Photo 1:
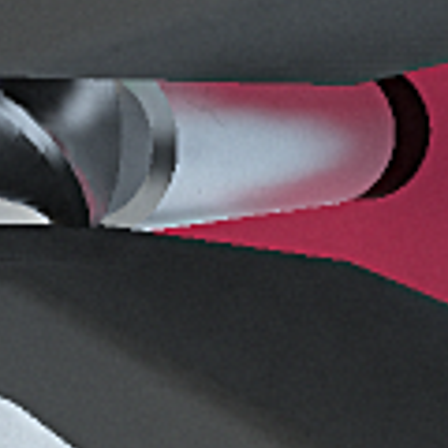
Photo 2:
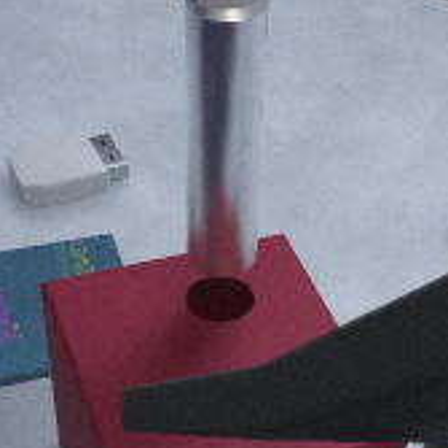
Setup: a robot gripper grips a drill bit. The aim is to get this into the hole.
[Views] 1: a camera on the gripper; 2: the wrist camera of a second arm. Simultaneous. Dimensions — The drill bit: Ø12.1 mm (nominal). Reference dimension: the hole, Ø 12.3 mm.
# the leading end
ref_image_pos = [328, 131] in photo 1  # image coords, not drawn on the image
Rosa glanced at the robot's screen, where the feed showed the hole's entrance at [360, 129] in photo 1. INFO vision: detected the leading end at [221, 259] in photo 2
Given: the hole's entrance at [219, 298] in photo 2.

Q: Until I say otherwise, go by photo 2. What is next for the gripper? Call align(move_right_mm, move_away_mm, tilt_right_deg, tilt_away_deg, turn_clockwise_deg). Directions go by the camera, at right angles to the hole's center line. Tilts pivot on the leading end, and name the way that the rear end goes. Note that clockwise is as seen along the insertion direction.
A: align(0.0, 0.0, 0, 0, 0)
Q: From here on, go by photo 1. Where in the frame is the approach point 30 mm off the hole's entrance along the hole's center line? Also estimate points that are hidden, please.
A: [236, 136]
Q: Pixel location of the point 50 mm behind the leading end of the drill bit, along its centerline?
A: [71, 145]
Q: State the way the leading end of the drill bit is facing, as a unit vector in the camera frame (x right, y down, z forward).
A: [0.48, 0.01, 0.88]
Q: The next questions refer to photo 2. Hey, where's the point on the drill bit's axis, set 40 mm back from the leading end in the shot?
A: [226, 46]
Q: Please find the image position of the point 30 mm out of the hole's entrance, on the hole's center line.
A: [223, 154]
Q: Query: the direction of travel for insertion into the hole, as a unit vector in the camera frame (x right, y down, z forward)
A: [-0.01, 0.68, 0.74]
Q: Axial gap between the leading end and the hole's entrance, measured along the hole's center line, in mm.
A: 9 mm
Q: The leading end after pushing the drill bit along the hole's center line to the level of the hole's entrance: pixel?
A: [219, 298]
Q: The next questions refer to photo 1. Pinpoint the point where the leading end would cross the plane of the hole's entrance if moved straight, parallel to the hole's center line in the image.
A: [360, 129]
